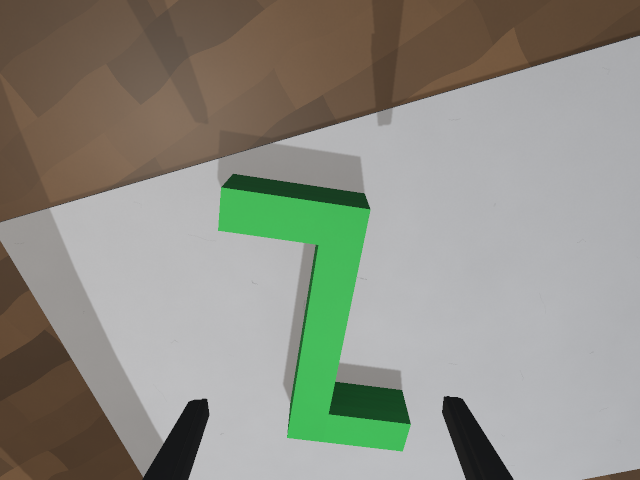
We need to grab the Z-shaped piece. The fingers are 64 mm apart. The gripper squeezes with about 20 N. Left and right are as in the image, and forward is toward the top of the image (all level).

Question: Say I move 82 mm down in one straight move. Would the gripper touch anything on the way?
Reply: No.

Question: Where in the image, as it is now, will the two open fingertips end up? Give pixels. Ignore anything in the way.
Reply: [253, 274] and [394, 272]

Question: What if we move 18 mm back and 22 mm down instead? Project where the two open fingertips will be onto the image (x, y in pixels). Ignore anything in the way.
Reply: [229, 399] and [419, 397]

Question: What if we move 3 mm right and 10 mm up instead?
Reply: [212, 433] and [465, 431]
